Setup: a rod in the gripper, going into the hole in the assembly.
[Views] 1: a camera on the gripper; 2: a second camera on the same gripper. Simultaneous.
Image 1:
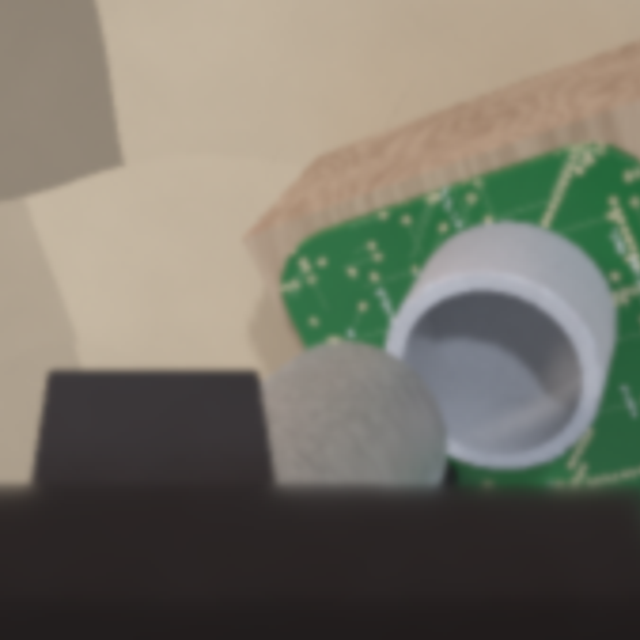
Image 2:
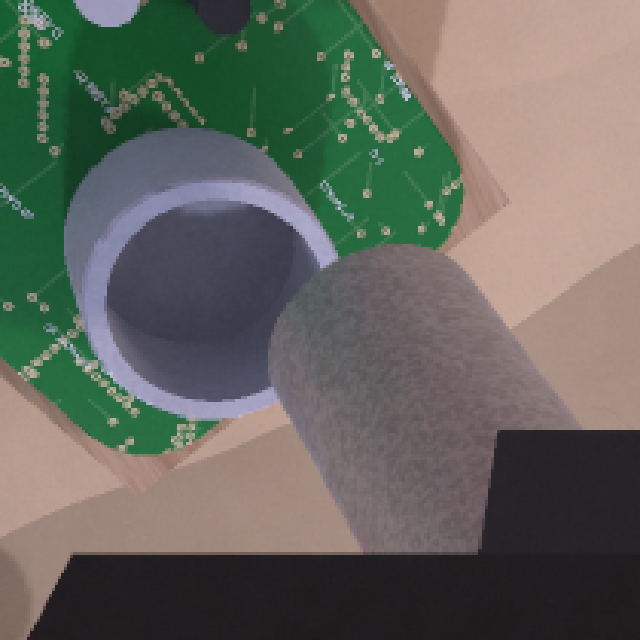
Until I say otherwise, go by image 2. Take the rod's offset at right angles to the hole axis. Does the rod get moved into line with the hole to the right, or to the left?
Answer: left

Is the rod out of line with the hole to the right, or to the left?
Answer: right

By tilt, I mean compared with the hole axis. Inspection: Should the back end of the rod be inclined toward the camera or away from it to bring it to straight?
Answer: The back end should be inclined 12° toward the camera.

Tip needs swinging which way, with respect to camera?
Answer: Away from the camera.

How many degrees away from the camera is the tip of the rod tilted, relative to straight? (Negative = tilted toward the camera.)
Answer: -12°
